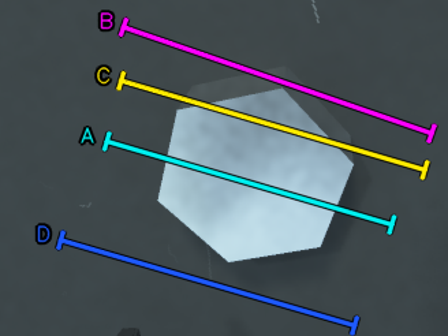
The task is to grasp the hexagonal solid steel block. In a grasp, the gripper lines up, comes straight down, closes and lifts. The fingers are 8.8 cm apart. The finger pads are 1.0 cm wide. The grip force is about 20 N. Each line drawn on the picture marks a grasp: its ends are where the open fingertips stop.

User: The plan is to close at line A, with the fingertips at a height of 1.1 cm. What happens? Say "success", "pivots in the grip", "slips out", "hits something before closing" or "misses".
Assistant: success
